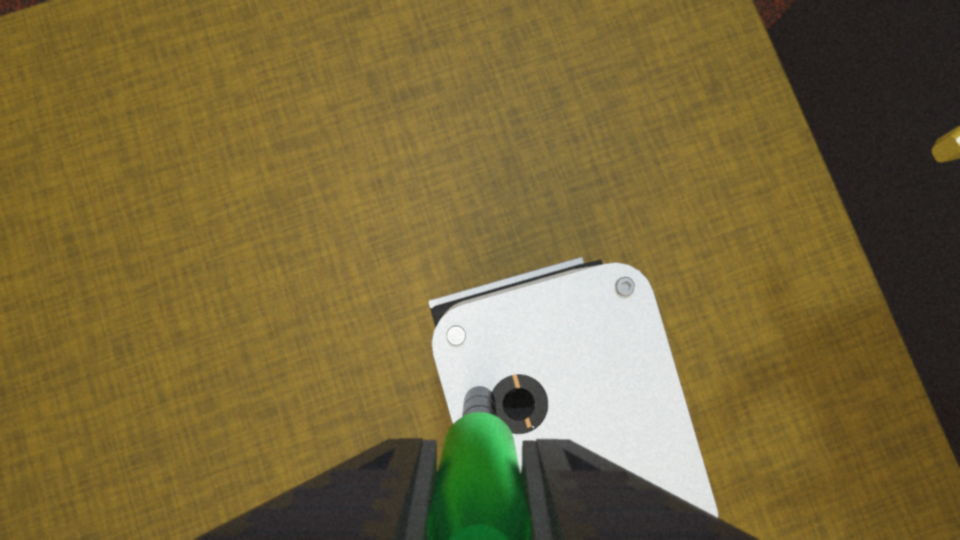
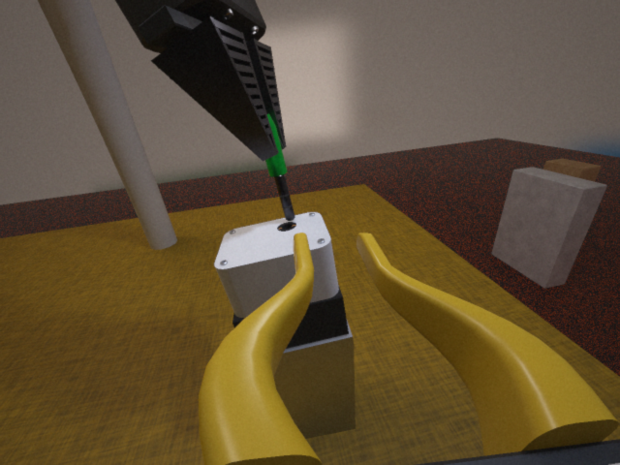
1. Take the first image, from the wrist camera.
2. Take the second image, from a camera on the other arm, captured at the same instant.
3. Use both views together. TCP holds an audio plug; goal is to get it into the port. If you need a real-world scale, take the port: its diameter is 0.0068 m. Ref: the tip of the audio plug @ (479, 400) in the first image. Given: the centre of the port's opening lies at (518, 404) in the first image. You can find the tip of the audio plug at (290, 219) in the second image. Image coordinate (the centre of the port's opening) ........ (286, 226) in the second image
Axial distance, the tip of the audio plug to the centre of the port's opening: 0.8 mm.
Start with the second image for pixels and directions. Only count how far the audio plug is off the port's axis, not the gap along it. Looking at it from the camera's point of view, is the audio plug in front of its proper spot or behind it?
behind
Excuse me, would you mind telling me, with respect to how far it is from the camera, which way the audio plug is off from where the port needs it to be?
Too far from the camera
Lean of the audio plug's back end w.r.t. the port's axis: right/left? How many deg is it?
2° left
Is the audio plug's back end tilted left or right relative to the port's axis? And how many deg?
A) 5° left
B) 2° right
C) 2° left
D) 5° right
C
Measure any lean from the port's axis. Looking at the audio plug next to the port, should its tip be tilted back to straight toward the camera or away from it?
Its tip should be tilted back away from the camera.
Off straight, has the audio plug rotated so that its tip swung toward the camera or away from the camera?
Toward the camera
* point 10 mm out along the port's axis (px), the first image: (524, 415)
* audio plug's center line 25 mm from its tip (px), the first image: (479, 438)
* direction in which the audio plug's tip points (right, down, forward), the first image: [0.00, -0.01, 1.00]
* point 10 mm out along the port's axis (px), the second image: (283, 211)
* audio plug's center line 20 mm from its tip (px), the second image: (282, 189)
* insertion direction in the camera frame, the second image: [0.18, 0.87, 0.46]
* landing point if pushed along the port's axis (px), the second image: (291, 220)
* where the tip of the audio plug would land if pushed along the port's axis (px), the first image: (479, 399)
